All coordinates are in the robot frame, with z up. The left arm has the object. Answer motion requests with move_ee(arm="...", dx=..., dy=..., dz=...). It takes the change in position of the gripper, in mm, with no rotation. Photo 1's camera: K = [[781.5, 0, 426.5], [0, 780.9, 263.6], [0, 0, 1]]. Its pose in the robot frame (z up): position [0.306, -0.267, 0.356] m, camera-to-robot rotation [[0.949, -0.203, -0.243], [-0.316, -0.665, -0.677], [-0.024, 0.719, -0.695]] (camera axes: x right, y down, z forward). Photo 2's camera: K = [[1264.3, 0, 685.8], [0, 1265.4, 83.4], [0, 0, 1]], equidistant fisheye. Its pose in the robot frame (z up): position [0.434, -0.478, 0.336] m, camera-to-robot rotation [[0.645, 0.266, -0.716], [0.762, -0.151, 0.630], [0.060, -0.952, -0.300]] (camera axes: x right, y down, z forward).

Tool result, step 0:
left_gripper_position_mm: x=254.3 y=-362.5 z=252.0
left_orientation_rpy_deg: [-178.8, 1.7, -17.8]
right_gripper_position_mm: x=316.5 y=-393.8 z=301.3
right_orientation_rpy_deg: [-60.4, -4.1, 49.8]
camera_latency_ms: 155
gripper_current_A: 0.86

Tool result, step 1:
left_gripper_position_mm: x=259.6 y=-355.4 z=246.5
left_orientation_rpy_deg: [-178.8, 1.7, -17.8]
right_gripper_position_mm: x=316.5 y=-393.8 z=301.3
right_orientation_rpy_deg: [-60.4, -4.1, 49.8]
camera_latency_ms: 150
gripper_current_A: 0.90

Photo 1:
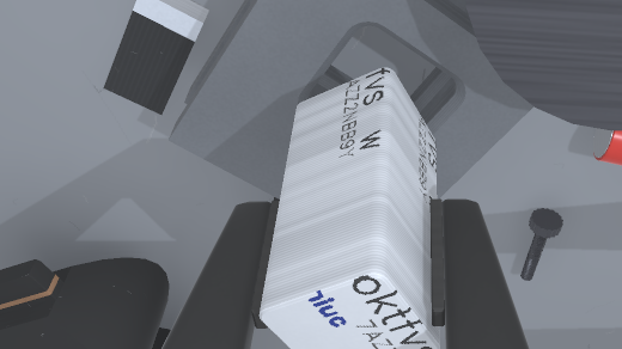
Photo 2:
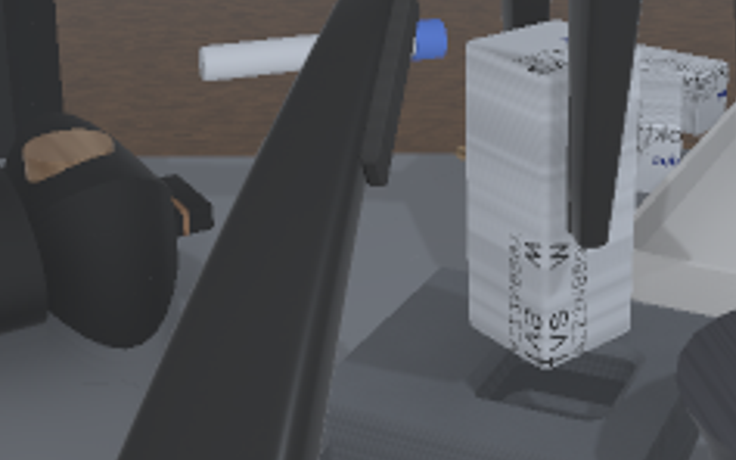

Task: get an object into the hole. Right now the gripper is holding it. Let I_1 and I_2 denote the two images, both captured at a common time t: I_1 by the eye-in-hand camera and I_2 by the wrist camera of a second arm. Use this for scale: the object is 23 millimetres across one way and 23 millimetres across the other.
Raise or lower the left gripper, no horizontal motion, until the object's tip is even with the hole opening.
move_ee(arm="left", dx=0.0, dy=0.0, dz=-8.5)

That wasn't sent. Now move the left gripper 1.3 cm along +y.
move_ee(arm="left", dx=0.0, dy=13.0, dz=0.0)

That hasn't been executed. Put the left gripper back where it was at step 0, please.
move_ee(arm="left", dx=-5.3, dy=-7.1, dz=5.5)
